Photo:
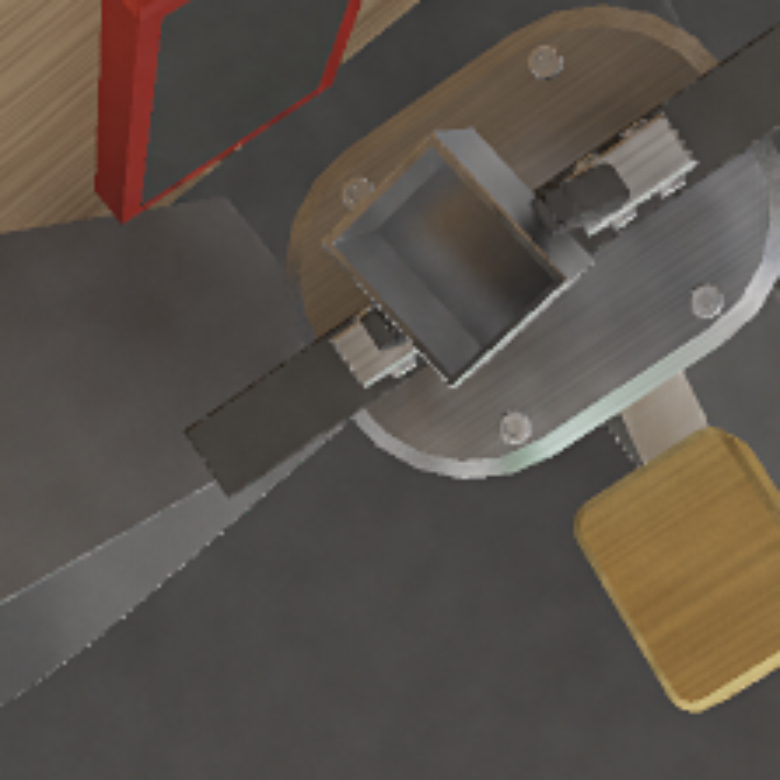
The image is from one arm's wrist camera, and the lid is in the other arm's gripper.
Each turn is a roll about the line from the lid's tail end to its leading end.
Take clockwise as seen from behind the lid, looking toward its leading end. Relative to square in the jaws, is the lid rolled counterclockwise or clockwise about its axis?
Clockwise

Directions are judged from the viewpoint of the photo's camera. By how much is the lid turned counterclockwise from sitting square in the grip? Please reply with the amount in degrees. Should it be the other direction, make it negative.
9

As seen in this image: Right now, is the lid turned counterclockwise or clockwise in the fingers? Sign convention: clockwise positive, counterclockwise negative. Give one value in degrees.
-9

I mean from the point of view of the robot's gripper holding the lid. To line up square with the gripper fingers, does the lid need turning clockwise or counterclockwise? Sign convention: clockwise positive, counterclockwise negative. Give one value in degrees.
-9
